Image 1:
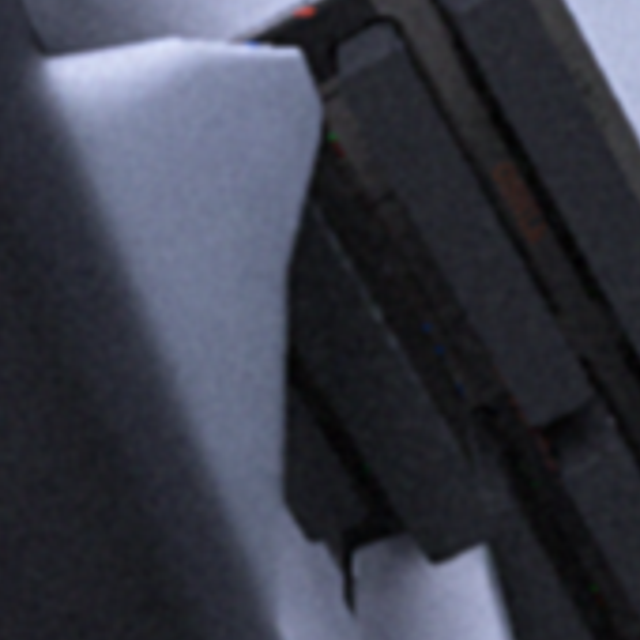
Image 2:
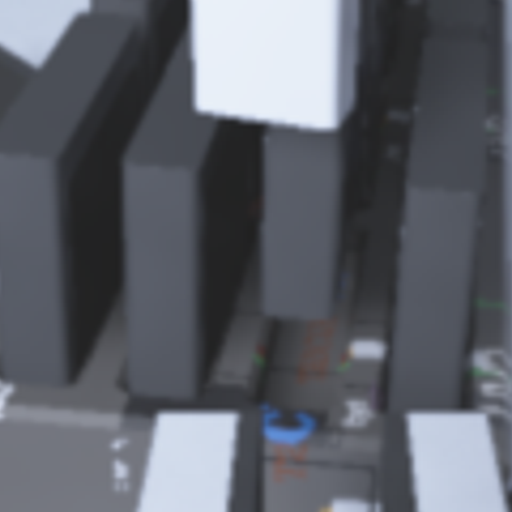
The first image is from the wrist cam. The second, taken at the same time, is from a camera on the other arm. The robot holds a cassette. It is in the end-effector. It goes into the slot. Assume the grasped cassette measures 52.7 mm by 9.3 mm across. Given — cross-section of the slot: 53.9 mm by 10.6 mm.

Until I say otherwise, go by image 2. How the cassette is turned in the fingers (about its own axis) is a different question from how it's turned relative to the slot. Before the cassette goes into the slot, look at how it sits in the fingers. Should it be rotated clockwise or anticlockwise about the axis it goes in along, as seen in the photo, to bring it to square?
It should be rotated clockwise.
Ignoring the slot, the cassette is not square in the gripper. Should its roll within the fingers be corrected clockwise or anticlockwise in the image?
Clockwise
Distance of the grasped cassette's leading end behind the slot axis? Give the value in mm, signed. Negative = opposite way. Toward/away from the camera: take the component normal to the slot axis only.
0
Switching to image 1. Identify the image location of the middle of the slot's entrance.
(350, 244)
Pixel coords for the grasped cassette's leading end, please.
(351, 268)
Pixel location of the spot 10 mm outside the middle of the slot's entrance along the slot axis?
(351, 262)
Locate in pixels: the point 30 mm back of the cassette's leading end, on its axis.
(354, 338)
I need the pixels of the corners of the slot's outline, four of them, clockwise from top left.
(229, 108), (291, 73), (466, 374), (406, 406)
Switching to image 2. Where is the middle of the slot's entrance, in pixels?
(312, 305)
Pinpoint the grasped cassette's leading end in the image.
(317, 227)
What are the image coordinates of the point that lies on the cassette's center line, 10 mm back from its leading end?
(320, 159)
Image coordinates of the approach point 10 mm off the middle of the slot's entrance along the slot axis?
(315, 241)
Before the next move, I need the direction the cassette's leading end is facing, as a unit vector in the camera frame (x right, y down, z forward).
[-0.04, 0.81, 0.58]
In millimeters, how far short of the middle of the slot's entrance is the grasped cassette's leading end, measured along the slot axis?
12 mm
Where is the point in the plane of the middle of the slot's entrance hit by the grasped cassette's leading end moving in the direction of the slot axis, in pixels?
(313, 304)
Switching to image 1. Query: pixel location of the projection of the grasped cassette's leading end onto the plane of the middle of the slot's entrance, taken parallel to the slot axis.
(350, 246)
